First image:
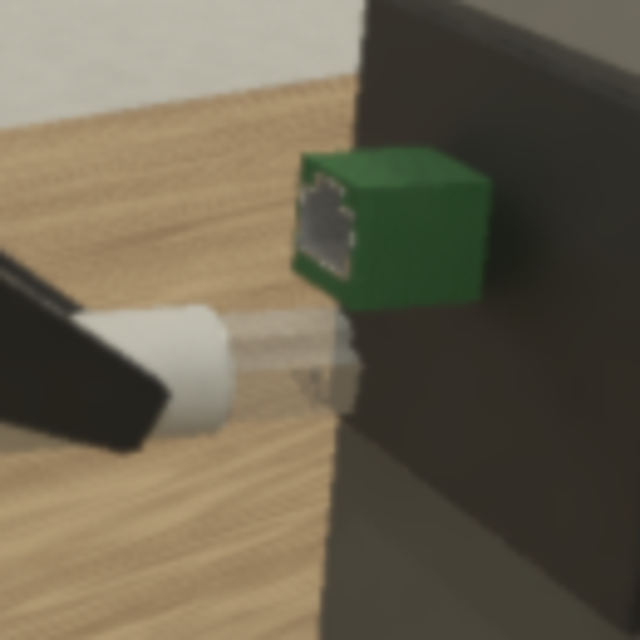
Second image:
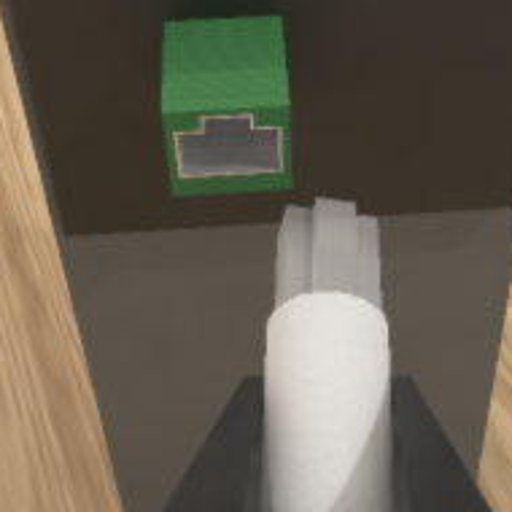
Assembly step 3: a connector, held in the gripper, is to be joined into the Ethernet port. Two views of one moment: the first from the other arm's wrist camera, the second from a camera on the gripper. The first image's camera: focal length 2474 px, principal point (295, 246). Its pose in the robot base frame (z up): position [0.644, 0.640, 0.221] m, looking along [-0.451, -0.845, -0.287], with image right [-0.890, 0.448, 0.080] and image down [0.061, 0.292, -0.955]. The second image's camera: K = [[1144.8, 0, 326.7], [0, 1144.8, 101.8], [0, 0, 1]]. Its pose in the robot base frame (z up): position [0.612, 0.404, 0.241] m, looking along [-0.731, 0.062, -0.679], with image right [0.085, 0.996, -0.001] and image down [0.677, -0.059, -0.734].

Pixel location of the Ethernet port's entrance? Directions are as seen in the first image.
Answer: (324, 230)
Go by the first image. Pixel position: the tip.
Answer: (339, 359)
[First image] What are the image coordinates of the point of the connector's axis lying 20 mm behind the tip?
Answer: (169, 373)
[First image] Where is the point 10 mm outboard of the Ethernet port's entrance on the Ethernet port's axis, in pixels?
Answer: (246, 236)
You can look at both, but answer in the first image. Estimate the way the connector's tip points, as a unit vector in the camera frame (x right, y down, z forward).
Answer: [0.93, -0.06, 0.37]
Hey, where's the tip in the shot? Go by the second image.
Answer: (327, 226)
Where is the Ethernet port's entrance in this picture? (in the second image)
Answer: (229, 152)
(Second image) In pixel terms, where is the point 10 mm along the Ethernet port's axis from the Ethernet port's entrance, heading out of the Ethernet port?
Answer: (231, 213)
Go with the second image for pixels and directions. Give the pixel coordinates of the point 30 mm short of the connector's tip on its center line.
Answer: (327, 440)
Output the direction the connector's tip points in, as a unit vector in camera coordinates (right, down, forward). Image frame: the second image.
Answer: [0.00, -0.69, 0.72]
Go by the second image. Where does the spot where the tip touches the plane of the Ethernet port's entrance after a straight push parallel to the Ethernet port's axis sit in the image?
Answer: (325, 208)
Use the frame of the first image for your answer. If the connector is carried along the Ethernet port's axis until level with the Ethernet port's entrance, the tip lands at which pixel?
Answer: (364, 357)
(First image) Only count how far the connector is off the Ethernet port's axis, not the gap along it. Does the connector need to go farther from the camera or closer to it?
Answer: Farther from the camera, by 7.1 mm.
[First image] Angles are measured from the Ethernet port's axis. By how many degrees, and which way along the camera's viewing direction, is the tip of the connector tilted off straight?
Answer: 5° toward the camera
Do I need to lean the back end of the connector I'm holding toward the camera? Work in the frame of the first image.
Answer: Yes.
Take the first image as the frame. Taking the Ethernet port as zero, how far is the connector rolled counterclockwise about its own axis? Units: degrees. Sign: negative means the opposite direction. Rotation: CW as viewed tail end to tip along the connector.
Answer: -12
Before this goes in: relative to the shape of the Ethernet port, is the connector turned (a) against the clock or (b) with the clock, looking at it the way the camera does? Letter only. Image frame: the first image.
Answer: b
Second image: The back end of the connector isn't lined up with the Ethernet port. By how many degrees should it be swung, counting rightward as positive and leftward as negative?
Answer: +5°
